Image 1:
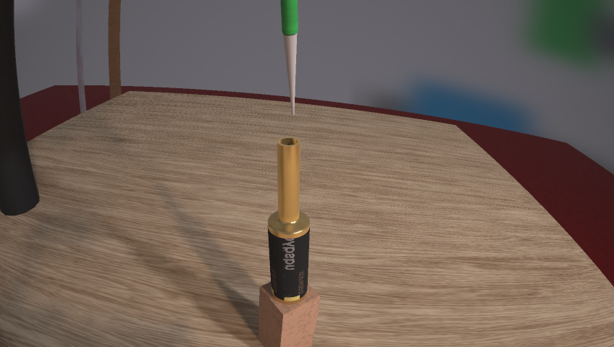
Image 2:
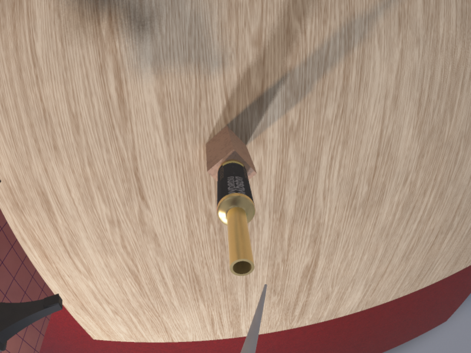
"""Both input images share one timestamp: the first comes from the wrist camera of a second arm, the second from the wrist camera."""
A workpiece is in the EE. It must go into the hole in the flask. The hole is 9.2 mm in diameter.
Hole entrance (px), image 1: (288, 141)
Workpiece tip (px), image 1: (293, 114)
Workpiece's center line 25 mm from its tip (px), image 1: (291, 72)
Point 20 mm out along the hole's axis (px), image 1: (288, 103)
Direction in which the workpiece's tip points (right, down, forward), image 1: [0.01, 0.68, 0.73]
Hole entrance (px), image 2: (242, 267)
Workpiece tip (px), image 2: (265, 285)
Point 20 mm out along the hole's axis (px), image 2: (245, 299)
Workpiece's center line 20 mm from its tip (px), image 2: (257, 319)
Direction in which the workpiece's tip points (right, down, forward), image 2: [0.25, -0.42, 0.87]
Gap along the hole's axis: 11.4 mm
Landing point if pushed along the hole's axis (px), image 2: (262, 267)
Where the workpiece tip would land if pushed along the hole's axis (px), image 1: (292, 134)
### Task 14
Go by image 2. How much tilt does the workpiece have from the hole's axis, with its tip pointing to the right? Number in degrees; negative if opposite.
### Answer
+18
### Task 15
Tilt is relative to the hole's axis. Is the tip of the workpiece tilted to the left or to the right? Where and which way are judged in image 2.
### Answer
The tip is tilted to the right.
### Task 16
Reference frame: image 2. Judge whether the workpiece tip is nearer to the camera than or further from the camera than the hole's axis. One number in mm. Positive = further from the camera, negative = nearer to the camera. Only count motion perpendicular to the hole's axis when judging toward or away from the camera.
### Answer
+2.3
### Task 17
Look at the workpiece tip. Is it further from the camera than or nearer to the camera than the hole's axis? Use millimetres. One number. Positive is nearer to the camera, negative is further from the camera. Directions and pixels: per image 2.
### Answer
-2.3
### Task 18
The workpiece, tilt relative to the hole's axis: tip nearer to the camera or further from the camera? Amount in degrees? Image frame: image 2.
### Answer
Further, 3°
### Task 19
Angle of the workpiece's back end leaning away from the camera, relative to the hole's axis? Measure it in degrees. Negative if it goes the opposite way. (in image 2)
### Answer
-3
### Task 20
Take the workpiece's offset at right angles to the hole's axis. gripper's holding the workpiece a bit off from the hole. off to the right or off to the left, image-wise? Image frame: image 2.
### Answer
to the right
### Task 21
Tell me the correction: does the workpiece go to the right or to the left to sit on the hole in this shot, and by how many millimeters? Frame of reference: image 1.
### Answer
To the left, 2.2 millimeters
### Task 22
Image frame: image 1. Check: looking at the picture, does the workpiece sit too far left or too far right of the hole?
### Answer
Too far right
